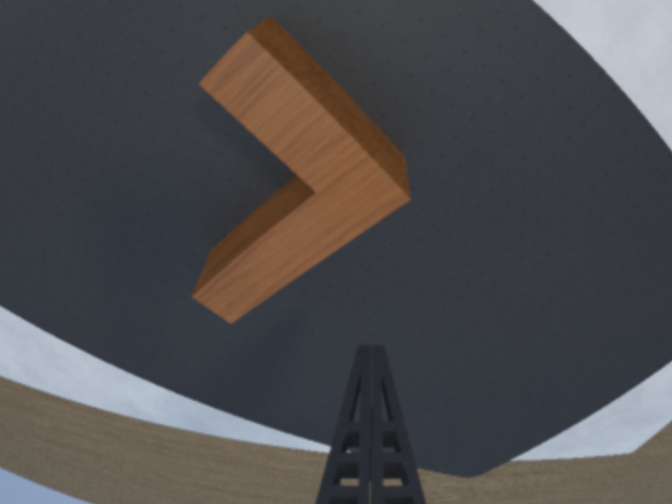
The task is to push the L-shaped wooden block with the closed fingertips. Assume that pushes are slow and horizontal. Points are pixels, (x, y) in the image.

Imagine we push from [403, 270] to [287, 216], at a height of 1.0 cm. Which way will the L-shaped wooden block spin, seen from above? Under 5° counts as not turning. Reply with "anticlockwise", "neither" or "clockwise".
clockwise
